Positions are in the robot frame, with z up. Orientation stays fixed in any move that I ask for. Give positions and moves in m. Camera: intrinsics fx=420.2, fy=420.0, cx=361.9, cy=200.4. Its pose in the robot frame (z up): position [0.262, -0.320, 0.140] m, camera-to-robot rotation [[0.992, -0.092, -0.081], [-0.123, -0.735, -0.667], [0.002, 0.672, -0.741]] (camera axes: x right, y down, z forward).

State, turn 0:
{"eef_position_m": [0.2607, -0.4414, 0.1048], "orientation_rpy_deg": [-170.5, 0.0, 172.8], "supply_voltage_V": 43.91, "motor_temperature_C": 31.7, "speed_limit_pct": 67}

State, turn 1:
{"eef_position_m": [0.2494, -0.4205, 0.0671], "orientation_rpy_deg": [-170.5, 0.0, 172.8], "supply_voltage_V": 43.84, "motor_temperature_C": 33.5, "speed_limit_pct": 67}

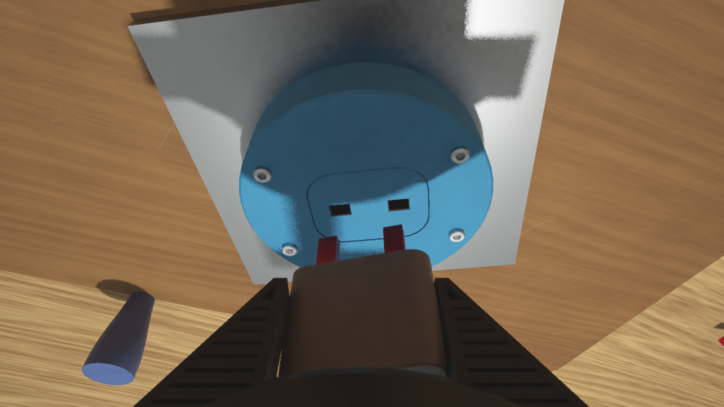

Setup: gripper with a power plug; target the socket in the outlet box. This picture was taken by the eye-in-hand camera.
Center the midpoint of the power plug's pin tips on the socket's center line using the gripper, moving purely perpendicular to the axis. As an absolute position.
[0.2518, -0.4259, 0.0671]

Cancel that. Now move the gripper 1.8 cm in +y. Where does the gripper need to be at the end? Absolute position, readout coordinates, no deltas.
[0.2494, -0.4025, 0.0671]

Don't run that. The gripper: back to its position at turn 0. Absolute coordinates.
[0.2607, -0.4414, 0.1048]
